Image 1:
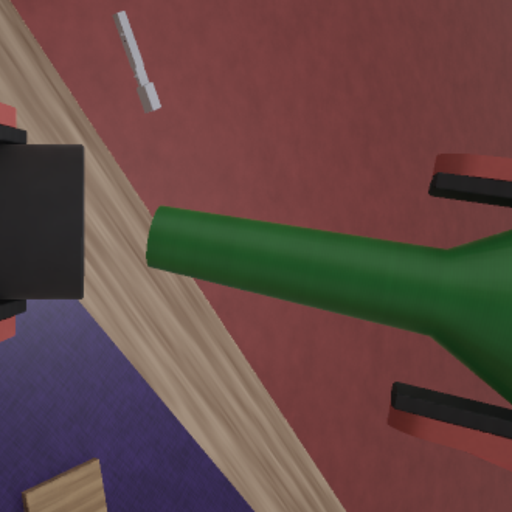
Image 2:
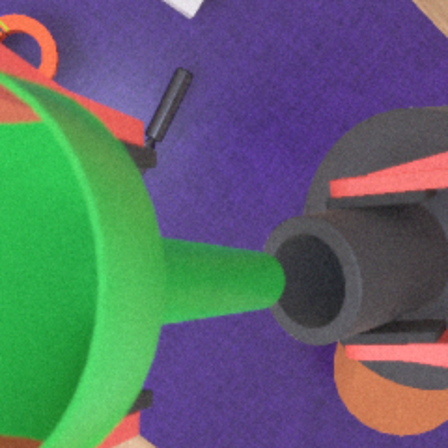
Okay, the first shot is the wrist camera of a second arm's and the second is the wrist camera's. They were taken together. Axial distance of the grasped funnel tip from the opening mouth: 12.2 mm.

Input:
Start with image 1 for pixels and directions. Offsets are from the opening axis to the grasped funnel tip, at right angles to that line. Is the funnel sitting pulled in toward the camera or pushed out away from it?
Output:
Pushed out away from the camera, 1 mm.

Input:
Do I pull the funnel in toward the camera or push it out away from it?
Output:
Pull it in toward the camera, 1 mm.

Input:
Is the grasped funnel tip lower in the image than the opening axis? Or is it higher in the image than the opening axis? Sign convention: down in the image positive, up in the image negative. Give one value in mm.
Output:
2

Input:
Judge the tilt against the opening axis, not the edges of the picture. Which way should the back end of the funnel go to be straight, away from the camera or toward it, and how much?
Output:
Away from the camera, 19.7 degrees.

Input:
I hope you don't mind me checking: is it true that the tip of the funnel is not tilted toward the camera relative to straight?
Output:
Yes

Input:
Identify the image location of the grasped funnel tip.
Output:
(155, 236)

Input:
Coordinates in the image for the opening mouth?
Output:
(84, 222)

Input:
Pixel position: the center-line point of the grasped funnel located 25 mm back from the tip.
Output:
(306, 266)

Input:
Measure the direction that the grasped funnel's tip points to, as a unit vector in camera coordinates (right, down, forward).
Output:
[-0.94, -0.18, 0.30]

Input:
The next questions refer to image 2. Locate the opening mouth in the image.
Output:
(307, 281)

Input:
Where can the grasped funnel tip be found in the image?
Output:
(258, 280)

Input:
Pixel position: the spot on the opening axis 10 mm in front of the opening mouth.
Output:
(272, 291)

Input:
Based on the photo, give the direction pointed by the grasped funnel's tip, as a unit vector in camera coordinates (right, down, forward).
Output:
[0.41, -0.03, 0.91]

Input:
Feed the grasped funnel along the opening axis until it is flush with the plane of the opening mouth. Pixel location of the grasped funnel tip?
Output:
(300, 269)

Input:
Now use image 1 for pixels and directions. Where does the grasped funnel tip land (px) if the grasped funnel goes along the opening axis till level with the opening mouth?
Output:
(84, 235)
